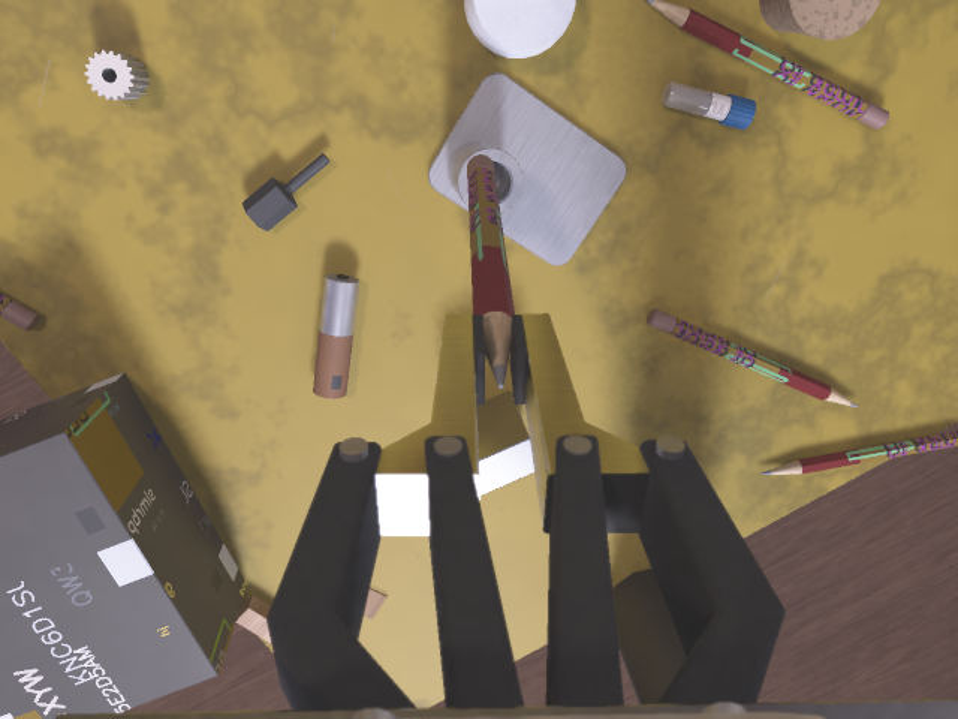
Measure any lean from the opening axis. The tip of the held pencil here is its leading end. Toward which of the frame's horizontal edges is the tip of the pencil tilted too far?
Toward the top edge
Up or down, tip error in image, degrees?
Up 13°
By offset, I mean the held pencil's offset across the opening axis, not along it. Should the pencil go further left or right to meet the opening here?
right
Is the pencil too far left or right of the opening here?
left
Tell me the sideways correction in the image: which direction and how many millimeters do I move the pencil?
Right, 8.8 mm
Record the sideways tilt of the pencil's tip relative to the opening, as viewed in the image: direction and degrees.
Right, 5°
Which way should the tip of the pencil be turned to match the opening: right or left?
Left
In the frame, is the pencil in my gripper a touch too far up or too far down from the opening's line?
up
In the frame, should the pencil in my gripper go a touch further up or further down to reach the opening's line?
down
